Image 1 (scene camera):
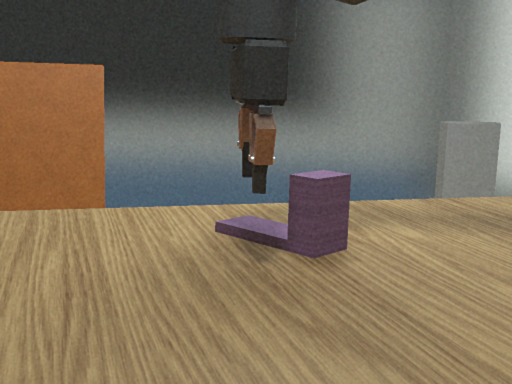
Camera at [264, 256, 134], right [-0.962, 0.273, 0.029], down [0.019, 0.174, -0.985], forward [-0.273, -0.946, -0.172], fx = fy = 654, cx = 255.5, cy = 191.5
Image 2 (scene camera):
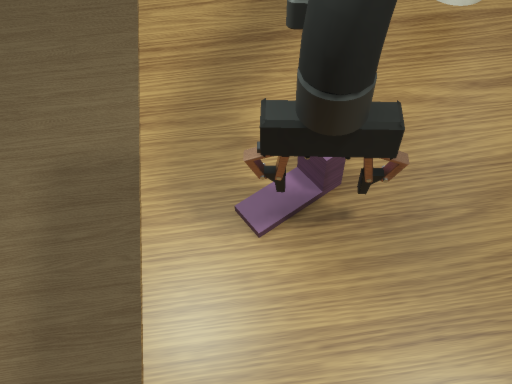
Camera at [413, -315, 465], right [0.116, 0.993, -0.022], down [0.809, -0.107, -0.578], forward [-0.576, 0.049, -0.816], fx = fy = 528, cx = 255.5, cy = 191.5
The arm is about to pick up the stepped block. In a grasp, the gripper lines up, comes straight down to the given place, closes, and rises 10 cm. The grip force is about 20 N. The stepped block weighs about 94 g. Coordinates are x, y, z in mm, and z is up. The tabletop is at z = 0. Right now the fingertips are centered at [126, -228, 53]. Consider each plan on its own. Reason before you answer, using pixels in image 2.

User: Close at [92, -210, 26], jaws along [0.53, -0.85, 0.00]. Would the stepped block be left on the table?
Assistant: Open fingertips: [305, 193] and [353, 159]
Their height above the table: 26 mm
Way in: clear.
The fingers overlap it by 36 mm from their tips.
Width at the pads: 27 mm
Once gripped, the pads press on it head-on.
Weight: about 94 g
Center of mass: [307, 173], 26 mm horizontally from the middle of where it's gripped
The pads can hold that.
Answer: No

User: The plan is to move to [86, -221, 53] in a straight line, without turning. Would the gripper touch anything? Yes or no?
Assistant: Path of the gripper's tip: [321, 189] to [320, 156]
Height above the table: 53 mm to 53 mm
Nothing is in the way.
Answer: No

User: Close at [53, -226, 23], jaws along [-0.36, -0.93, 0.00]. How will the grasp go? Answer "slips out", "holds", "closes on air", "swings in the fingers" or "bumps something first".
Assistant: Open fingertips: [277, 144] and [339, 156]
Their height above the table: 23 mm
Way in: clear.
The fingers overlap it by 38 mm from their tips.
They meet a corner or a slope.
That's too steep for friction to hold.
Answer: slips out

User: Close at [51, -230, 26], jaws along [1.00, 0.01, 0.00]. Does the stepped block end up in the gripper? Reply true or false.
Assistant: Open fingertips: [299, 124] and [310, 172]
Their height above the table: 26 mm
Way in: a finger hits the stepped block at [317, 151].
Answer: false

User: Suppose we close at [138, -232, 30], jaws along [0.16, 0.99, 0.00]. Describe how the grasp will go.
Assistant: Open fingertips: [282, 211] and [353, 213]
Their height above the table: 30 mm
Way in: clear.
Between the pads: nothing. They close 36 mm to the side of it.
Answer: The fingers miss it, and close on air.

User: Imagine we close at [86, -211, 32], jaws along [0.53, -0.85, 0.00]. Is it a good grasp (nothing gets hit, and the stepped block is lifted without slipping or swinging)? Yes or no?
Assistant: Open fingertips: [303, 184] and [352, 150]
Their height above the table: 32 mm
Way in: clear.
The fingers overlap it by 29 mm from their tips.
Width at the pads: 27 mm
Once gripped, the pads press on it head-on.
Weight: about 94 g
Center of mass: [307, 173], 21 mm horizontally from the middle of where it's gripped
The pads can hold that.
Answer: Yes
